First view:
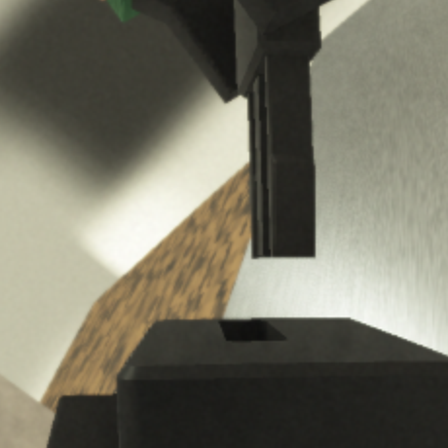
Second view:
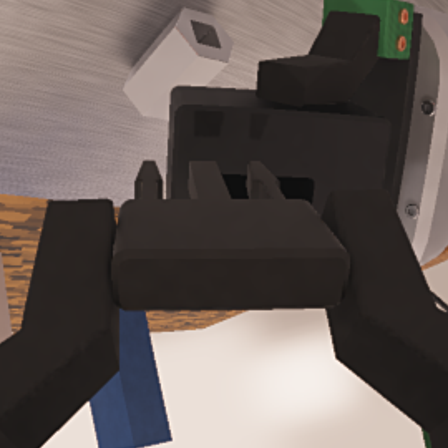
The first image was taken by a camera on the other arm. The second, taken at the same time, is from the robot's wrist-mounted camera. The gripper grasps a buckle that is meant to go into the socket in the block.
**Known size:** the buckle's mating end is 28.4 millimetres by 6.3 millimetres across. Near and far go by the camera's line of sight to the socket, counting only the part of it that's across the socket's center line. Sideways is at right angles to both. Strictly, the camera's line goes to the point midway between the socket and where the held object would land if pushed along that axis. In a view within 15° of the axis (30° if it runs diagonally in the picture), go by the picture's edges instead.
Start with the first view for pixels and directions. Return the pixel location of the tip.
(280, 258)

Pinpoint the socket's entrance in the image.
(248, 329)

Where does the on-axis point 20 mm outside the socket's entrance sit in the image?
(246, 186)

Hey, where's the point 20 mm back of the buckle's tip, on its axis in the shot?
(277, 135)

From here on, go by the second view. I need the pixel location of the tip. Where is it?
(201, 174)

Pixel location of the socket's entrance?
(254, 190)

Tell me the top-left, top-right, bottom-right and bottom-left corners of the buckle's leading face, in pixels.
(142, 159), (260, 160), (259, 188), (142, 187)

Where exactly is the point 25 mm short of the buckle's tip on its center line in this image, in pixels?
(213, 213)

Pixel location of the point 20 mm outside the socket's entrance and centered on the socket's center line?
(270, 219)

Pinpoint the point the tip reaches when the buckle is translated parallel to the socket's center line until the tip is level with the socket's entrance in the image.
(198, 162)

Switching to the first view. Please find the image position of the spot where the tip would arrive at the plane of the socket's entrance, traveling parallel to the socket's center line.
(280, 320)

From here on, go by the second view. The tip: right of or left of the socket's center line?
left

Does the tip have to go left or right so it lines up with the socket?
right

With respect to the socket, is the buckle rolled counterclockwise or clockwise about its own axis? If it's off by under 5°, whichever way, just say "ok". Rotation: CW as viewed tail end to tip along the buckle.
ok

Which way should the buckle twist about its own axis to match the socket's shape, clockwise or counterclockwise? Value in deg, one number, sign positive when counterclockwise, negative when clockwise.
-2.1

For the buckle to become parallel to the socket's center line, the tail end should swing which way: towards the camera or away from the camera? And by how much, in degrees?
0.2° towards

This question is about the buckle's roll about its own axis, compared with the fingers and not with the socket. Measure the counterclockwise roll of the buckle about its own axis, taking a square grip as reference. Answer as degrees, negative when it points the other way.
-2.3

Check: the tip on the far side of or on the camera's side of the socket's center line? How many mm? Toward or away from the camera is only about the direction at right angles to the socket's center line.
11.9 mm to the camera's side

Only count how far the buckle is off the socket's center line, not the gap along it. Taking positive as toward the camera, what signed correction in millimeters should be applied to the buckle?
-11.9 mm

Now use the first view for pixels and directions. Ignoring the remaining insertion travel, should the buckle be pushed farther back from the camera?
No.

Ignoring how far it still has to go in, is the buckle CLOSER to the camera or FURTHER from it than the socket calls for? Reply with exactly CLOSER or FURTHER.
FURTHER

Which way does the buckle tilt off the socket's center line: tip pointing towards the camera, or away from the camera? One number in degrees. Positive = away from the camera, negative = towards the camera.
0.2
